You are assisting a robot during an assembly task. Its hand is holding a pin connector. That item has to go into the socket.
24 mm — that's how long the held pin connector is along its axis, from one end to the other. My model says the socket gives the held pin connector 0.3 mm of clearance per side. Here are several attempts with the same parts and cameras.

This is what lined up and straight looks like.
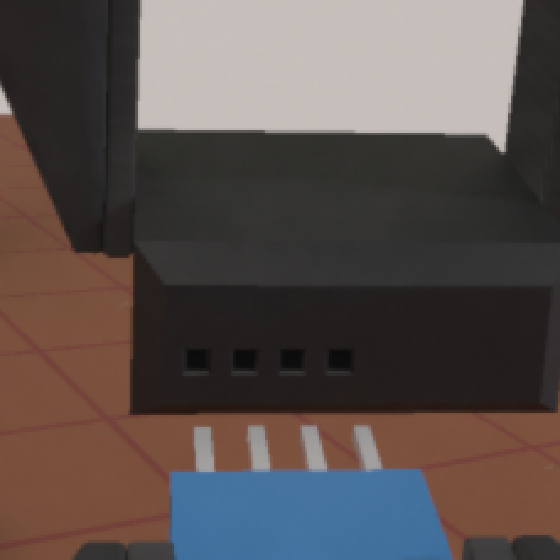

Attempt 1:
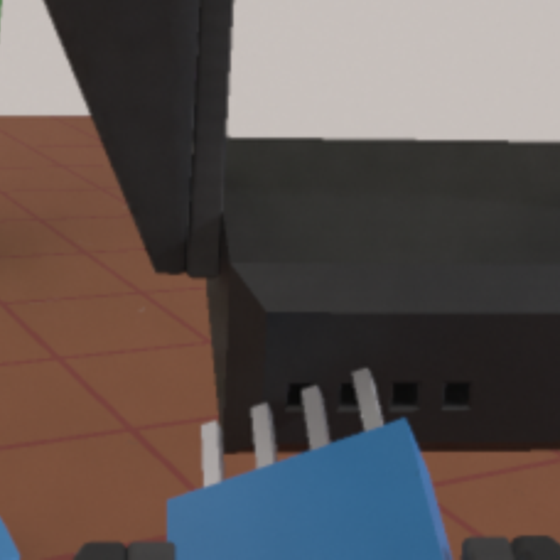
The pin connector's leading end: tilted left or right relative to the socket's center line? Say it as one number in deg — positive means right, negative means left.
3
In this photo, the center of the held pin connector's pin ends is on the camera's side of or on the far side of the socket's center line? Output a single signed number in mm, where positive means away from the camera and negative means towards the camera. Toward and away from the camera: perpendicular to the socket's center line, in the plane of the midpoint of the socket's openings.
-1.8
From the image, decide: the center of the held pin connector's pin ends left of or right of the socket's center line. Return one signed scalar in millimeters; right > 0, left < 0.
-6.0
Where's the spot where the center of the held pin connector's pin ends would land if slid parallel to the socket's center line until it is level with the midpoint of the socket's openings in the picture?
[285, 397]

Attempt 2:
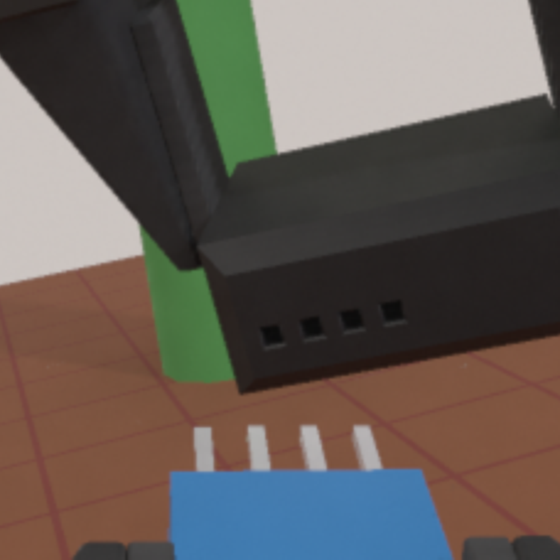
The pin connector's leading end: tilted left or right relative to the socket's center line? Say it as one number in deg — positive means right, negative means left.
-13
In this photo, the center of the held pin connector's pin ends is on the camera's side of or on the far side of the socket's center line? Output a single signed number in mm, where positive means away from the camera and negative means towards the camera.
-2.2
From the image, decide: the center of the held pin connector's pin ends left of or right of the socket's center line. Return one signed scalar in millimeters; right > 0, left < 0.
-2.1
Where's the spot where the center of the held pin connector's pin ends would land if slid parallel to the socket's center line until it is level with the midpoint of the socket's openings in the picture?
[311, 295]
